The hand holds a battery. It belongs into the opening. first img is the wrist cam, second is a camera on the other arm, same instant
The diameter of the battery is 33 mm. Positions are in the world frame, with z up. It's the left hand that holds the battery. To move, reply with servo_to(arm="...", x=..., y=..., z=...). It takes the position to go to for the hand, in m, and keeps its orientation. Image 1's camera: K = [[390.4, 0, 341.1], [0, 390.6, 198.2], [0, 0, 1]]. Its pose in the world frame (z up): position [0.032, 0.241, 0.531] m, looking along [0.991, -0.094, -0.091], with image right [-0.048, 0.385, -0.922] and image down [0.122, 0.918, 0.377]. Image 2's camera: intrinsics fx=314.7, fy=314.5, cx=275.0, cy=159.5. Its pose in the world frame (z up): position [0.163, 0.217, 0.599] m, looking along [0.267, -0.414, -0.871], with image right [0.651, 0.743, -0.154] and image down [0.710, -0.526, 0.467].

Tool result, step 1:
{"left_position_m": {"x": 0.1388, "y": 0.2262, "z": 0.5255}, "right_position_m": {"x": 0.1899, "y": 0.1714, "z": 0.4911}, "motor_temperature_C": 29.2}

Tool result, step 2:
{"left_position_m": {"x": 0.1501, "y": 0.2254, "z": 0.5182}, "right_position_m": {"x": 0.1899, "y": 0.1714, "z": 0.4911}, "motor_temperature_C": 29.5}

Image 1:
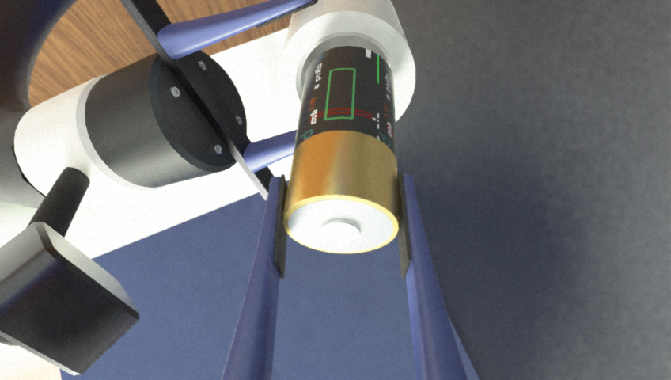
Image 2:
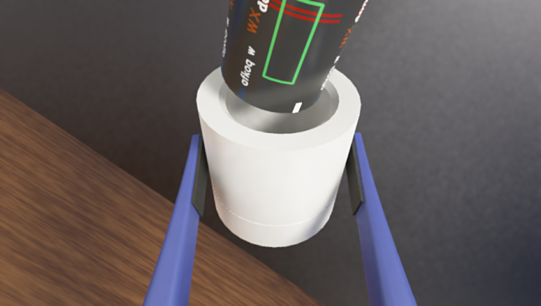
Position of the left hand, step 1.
{"x": 0.1388, "y": 0.2262, "z": 0.5255}
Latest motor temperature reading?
29.5 C
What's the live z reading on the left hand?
0.5182 m
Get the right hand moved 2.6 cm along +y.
servo_to(arm="right", x=0.1899, y=0.1974, z=0.4911)
